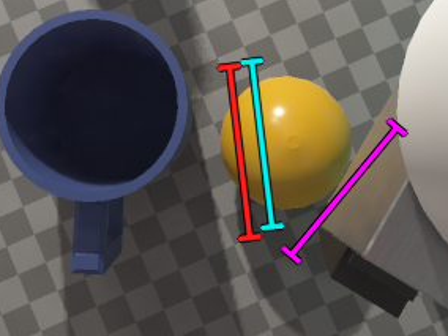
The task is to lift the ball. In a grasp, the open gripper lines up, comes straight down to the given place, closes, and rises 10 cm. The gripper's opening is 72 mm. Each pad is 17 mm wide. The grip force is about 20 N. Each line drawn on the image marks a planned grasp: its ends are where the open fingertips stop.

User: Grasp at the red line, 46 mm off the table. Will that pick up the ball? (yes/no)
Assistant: no
